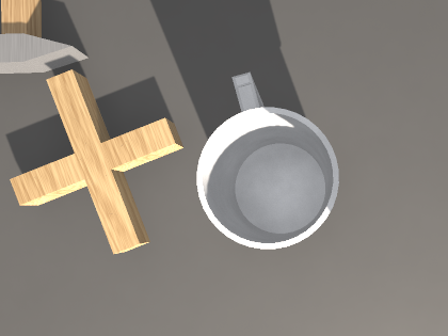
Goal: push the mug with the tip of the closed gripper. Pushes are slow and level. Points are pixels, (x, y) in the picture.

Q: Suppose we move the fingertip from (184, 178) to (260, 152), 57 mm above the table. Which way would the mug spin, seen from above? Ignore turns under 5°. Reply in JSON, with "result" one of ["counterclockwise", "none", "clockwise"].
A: {"result": "clockwise"}
